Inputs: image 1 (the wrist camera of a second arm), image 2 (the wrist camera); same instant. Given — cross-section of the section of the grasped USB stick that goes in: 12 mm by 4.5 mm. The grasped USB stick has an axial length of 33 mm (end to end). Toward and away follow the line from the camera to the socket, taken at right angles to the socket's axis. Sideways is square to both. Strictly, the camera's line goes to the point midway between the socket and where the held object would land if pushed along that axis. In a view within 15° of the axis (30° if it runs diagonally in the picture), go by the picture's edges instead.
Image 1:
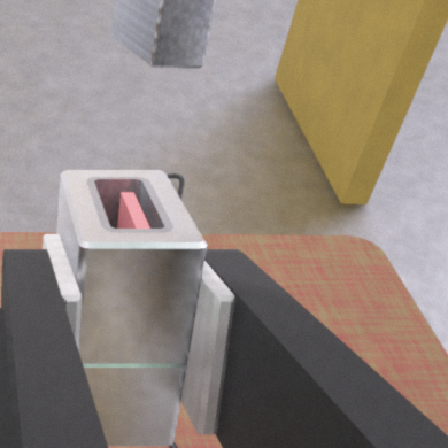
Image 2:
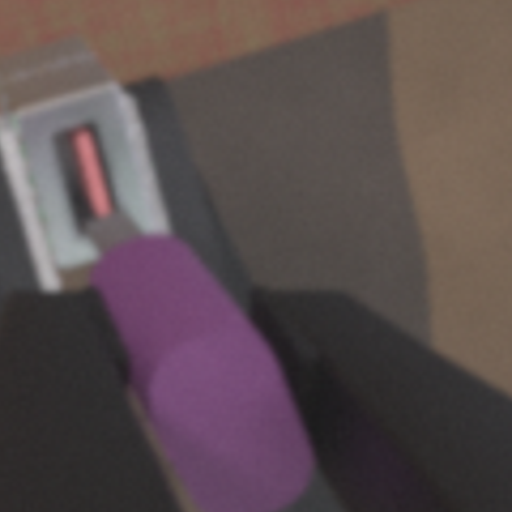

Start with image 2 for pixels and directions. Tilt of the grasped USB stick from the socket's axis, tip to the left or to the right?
Left
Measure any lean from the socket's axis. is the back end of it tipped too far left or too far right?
right
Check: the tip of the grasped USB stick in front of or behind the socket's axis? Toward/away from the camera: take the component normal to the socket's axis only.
Behind
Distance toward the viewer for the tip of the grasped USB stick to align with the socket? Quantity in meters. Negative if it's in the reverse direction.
0.0038
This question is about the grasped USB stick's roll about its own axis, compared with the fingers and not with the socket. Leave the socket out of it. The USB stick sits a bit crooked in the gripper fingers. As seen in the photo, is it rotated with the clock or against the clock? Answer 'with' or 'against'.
against
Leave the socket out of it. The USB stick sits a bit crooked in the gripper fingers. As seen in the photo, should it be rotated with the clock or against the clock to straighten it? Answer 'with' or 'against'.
with
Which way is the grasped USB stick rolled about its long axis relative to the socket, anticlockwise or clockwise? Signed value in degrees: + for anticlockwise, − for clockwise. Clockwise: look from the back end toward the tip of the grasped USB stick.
7
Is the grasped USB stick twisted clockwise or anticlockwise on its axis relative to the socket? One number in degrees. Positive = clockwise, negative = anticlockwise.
-7
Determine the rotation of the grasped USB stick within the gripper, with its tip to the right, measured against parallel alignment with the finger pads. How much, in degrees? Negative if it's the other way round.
-2
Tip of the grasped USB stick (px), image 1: (153, 51)
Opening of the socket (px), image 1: (127, 202)
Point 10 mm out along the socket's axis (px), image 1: (137, 104)
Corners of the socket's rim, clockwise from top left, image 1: (93, 179), (141, 179), (165, 229), (111, 229)
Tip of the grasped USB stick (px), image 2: (125, 266)
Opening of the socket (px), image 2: (87, 179)
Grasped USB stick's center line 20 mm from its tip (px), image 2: (182, 353)
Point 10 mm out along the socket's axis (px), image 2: (104, 211)
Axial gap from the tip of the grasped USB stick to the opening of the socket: 0.0157 m
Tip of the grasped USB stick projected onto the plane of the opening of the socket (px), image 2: (96, 211)
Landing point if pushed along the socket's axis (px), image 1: (134, 218)
